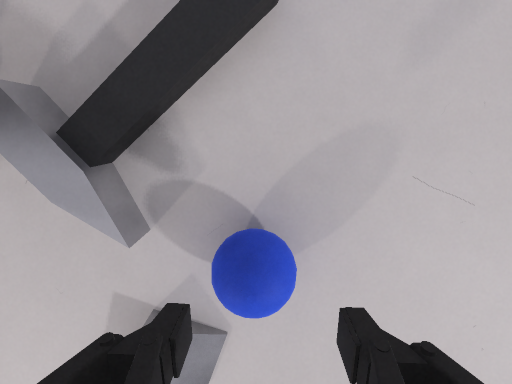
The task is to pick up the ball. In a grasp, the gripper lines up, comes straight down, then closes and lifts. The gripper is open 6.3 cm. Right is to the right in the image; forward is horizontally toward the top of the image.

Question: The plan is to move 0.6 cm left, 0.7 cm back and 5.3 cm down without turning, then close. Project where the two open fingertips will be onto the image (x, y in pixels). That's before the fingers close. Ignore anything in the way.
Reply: [206, 269] and [304, 271]

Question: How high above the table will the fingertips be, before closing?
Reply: 2.6 cm

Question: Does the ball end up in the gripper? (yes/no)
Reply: yes

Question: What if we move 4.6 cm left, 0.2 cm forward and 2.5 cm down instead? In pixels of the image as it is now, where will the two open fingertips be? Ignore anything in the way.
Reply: [120, 280] and [236, 282]

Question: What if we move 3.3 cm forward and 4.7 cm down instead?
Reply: [211, 213] and [319, 214]
